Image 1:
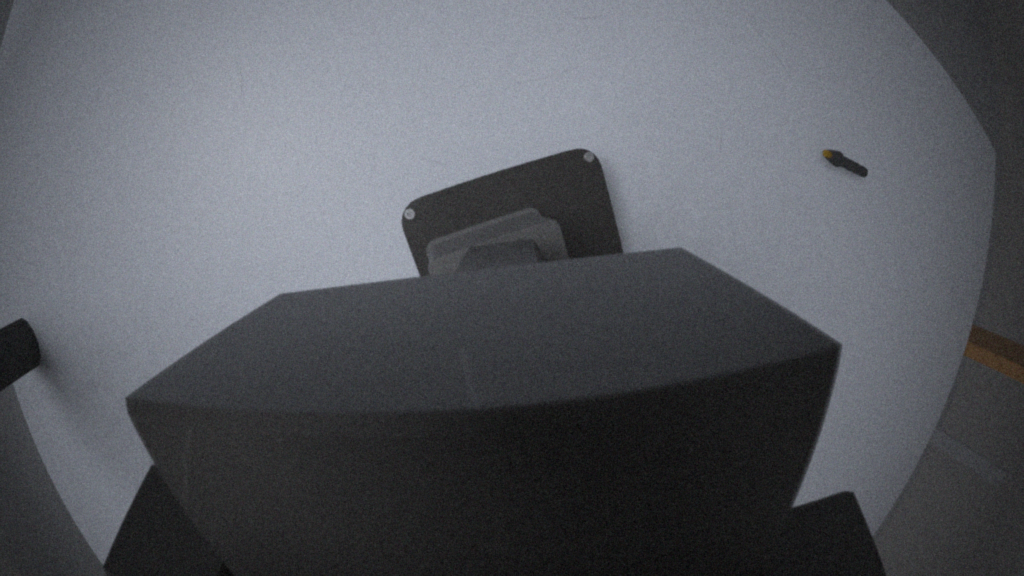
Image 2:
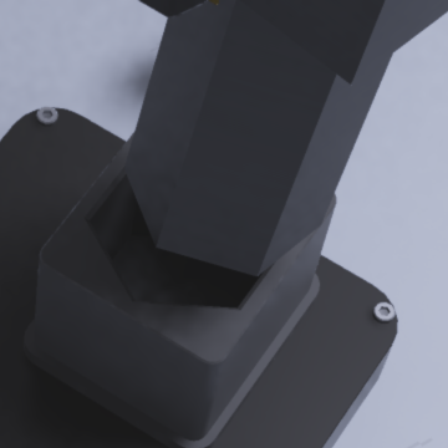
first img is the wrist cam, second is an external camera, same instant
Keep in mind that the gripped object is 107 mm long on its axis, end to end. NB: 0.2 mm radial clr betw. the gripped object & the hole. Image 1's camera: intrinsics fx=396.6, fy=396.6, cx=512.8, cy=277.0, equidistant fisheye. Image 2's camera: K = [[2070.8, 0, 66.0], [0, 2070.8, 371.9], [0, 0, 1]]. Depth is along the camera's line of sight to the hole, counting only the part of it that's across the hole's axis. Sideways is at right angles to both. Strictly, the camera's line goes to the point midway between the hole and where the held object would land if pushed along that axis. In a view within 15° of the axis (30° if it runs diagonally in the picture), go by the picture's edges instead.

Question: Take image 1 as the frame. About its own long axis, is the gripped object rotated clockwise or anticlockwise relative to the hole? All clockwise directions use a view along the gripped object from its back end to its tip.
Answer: Clockwise
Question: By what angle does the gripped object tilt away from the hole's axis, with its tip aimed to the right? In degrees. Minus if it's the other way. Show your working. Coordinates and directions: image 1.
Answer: Tip at (508, 295)
50 mm back along its center line: (501, 369)
If it were straight, that would be at (546, 359)
The difference has a component of 42.8 px to the left
At about 4.68 px/mm, that's 42.8 / 4.68 = 9.1 mm
Its back end leans asin(9.1 / 50) = 10° that way, so its tip points to the right
So: 10
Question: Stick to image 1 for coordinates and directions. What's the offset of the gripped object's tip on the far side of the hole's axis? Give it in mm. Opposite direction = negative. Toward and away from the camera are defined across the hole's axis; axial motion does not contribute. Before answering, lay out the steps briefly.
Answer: Image 1: tip at (508, 295), hole at (510, 295)
Image 2: tip at (222, 196), hole at (189, 226)
Let g be the gap along the axis, d the offset away from image 1's camera, and s the offset to the right in image 1
s ≈ -0.7 mm
In image 1 it looks -0.5 mm out along the axis: 0.32 g + 0.95 d + 0.01 s = -0.5
In image 2 it looks 7.0 mm out along the axis: 0.53 g + 0.16 d - 0.84 s = 7.0
Solving: g = 13.6 mm, d = -5.1 mm
So: -5.1
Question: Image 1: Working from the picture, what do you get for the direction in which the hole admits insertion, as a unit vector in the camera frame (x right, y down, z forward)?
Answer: [-0.17, -0.23, 0.96]
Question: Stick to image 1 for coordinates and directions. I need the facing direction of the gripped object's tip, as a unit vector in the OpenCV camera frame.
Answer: [0.01, -0.27, 0.96]
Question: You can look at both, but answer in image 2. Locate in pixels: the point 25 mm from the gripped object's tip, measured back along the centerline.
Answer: (252, 111)
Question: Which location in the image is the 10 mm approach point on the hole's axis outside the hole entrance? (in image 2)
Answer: (194, 200)
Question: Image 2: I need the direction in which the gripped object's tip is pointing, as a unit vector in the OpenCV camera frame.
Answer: [-0.17, 0.58, 0.80]
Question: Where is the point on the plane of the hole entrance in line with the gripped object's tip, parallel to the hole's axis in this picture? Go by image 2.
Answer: (215, 231)
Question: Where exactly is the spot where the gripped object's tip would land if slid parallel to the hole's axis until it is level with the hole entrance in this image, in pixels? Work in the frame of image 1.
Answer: (501, 285)
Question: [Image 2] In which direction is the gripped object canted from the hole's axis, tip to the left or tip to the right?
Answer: Left
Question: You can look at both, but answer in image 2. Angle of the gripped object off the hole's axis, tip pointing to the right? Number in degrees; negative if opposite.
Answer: -5
